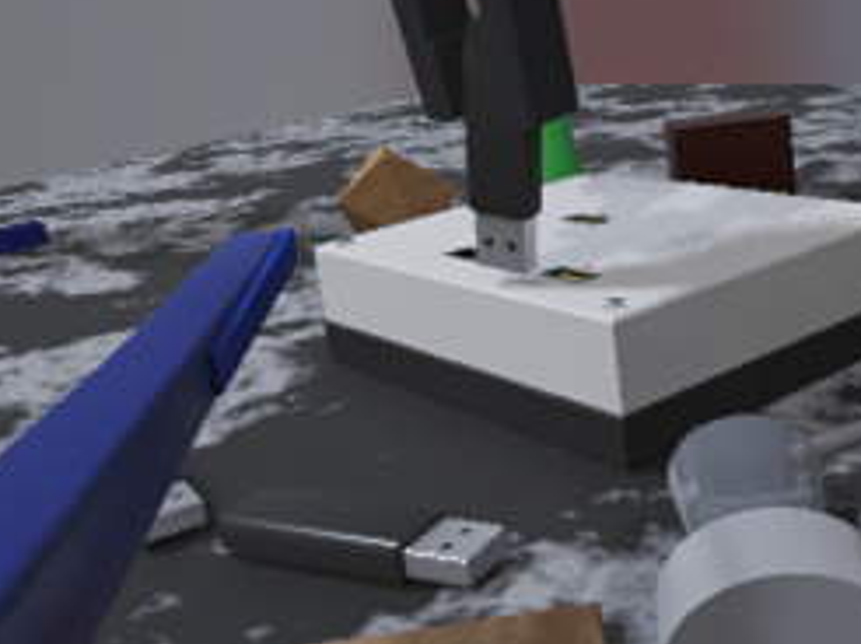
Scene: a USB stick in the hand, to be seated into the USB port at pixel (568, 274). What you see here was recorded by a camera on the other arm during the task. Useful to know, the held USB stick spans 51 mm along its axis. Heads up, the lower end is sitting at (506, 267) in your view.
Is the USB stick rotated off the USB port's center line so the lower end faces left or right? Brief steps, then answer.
Lower end at (506, 267)
20 mm back along its center line: (504, 172)
If it were straight, that would be at (494, 170)
The difference has a component of 10.5 px right
At about 5.07 px/mm, that's 10.5 / 5.07 = 2.1 mm
Its back end leans asin(2.1 / 20) = 6° that way, so its lower end points left
So: left
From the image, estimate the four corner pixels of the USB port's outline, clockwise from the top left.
(540, 273), (559, 267), (598, 275), (579, 282)
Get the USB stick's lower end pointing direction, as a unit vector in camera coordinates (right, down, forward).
[-0.01, 0.94, 0.34]
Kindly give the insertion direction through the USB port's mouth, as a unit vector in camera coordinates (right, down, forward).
[0.11, 0.97, 0.23]
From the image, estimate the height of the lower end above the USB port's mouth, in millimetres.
3.7 mm
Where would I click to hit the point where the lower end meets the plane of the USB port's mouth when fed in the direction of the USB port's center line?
(508, 284)
